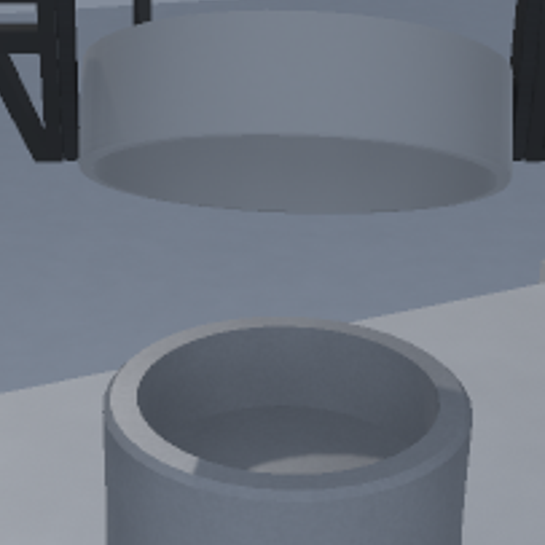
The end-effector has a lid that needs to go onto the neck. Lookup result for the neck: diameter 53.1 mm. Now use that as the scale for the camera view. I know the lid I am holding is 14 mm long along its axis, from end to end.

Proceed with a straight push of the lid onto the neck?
No. Tilt the lid's top 30° nearer to the camera, pivoting on its bottom. Then slide it straight on.
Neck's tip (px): (289, 392)
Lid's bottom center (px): (295, 180)
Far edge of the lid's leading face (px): (295, 213)
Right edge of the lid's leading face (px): (508, 187)
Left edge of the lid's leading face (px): (81, 173)
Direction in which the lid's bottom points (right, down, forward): [-0.03, 1.00, -0.09]
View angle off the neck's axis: 61°
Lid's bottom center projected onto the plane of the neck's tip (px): (288, 391)
